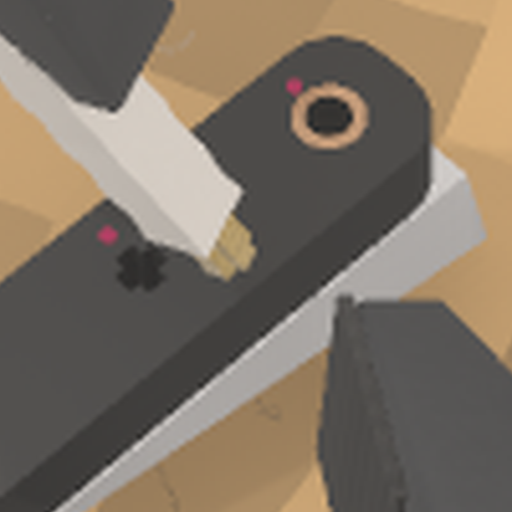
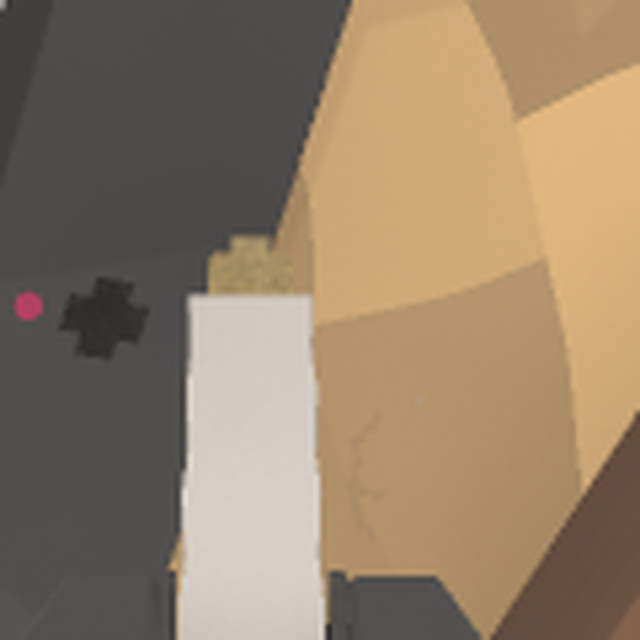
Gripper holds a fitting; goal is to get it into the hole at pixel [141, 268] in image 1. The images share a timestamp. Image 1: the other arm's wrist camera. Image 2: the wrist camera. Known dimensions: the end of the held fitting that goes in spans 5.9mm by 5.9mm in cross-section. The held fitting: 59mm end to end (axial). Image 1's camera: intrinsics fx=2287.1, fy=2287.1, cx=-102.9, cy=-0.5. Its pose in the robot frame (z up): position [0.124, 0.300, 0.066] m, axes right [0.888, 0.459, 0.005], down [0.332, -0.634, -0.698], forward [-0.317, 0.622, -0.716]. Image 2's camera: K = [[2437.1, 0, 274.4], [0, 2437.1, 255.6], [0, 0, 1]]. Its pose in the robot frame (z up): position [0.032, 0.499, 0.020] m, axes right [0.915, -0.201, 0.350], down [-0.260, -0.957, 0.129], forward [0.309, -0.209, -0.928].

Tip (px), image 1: [232, 256]
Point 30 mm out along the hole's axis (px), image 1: [112, 133]
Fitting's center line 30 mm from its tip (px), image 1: [120, 132]
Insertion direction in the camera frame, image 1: [0.19, 0.58, 0.80]
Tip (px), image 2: [251, 266]
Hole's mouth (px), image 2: [104, 318]
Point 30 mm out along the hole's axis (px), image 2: [214, 504]
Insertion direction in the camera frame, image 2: [-0.29, -0.36, 0.89]
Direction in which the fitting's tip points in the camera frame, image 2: [-0.01, -0.53, 0.85]
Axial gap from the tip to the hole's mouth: 4.1 mm
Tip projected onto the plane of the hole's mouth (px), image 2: [235, 246]
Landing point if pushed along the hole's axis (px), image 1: [234, 273]
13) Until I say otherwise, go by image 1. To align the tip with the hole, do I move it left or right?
Left
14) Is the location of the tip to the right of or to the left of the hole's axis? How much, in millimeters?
Right, 10.6 mm
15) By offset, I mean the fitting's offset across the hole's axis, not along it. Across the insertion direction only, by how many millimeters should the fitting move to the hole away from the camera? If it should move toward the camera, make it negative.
+2.7 mm
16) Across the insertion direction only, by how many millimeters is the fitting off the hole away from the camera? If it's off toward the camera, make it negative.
-2.7 mm
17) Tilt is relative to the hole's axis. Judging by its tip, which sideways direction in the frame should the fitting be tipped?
Left
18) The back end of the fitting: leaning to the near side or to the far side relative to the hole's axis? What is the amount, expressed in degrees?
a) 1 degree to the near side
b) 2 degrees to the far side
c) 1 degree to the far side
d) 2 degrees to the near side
b
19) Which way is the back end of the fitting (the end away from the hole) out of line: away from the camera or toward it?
Away from the camera
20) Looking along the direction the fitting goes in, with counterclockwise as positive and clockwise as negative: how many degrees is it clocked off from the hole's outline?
19°
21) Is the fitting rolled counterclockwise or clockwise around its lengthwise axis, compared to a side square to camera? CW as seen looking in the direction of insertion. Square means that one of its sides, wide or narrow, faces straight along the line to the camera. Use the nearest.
Counterclockwise
